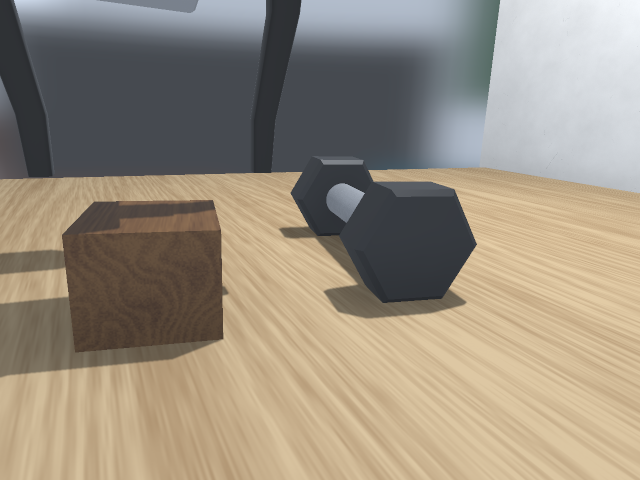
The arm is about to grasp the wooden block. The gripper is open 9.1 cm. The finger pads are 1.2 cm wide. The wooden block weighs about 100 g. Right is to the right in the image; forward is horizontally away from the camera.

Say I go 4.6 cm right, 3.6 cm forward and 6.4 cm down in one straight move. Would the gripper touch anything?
Yes.
